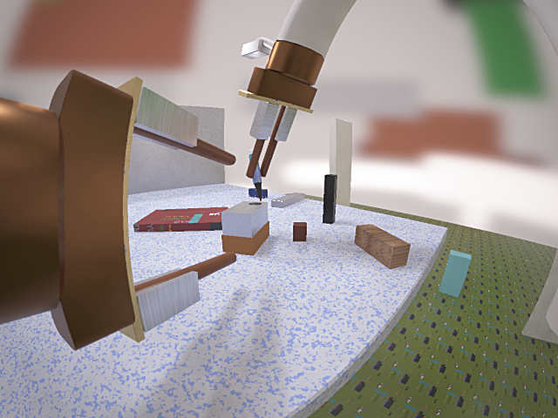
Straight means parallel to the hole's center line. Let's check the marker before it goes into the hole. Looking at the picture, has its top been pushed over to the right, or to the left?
Left

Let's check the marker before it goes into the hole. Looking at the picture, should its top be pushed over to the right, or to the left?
Right

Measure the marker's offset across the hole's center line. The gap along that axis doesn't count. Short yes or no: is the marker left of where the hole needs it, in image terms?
No

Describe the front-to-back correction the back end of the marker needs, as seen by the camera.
Leaning toward the camera

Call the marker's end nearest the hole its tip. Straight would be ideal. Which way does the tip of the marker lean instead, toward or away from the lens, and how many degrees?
Toward the lens, 22.6°
